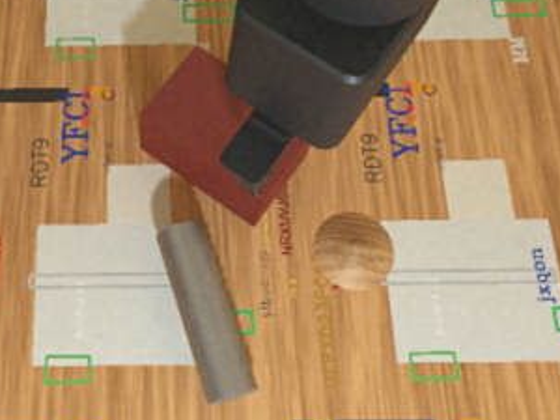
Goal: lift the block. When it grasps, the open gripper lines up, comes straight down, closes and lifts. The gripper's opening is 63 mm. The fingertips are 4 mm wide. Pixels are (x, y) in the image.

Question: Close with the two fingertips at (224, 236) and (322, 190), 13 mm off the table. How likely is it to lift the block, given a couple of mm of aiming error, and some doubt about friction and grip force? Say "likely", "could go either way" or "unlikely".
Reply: unlikely
